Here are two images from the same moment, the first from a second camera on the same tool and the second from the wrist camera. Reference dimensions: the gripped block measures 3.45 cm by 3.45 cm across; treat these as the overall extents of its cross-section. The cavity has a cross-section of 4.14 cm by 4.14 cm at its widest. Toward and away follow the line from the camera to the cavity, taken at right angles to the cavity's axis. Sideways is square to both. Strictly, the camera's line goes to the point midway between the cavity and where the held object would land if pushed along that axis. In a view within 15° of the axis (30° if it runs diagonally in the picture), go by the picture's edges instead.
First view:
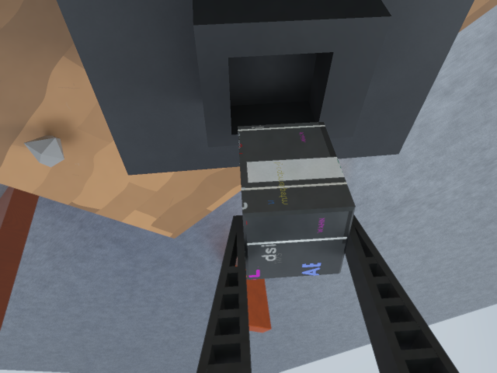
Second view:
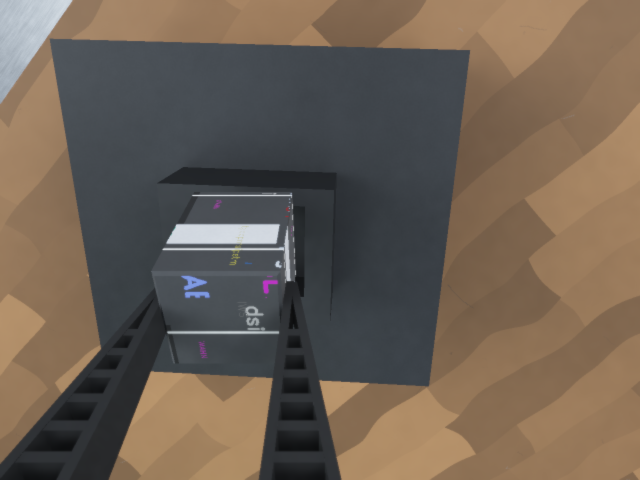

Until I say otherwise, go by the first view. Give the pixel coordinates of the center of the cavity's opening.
(277, 97)

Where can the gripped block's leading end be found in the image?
(279, 157)

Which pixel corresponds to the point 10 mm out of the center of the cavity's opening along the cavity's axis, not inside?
(281, 112)

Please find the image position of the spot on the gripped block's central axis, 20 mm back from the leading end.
(285, 188)

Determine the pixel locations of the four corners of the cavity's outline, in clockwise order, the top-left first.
(228, 57), (333, 52), (317, 128), (231, 134)

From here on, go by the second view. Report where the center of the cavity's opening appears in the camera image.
(256, 251)

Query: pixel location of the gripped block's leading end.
(248, 232)

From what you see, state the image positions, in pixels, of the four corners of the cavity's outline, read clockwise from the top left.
(204, 202), (305, 206), (304, 297), (210, 292)

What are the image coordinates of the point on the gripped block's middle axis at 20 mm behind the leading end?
(239, 262)

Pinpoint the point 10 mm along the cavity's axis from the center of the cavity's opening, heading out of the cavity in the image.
(251, 260)

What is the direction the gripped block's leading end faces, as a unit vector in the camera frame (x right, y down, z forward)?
[0.00, -0.53, 0.85]

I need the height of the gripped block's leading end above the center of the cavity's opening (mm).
20

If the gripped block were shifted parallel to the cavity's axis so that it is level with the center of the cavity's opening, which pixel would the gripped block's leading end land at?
(258, 215)

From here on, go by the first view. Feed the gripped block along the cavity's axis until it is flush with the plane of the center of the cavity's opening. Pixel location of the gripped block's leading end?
(272, 124)

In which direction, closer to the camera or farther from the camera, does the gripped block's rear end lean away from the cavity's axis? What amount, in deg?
12 degrees closer

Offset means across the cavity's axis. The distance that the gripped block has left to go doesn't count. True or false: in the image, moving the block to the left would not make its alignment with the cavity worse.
False

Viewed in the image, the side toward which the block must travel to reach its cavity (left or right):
Right

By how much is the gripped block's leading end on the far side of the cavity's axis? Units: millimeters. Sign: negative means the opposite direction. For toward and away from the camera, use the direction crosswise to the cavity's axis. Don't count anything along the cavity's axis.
15

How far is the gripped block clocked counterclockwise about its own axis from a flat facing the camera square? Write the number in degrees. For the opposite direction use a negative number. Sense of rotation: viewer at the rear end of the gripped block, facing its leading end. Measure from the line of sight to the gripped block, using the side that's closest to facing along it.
-10

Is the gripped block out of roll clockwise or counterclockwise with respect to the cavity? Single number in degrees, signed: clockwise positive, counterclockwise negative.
-1

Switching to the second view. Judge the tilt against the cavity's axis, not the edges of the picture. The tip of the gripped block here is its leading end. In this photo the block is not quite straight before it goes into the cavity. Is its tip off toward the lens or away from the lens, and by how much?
Toward the lens, 8°

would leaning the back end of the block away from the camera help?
no
